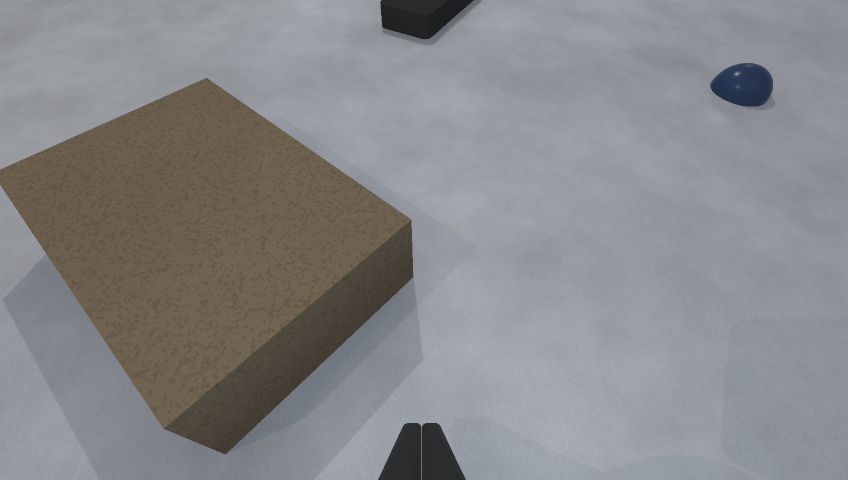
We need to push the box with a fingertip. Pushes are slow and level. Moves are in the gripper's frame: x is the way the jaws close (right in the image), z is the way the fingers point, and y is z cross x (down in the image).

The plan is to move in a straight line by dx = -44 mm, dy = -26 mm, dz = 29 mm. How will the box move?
It slides along with almost no turn.

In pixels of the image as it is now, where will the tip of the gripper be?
(296, 308)

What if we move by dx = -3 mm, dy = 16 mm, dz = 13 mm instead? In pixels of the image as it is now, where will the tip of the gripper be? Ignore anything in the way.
(413, 446)

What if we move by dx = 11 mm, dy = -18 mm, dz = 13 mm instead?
(457, 350)

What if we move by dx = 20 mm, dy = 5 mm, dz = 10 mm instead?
(483, 423)
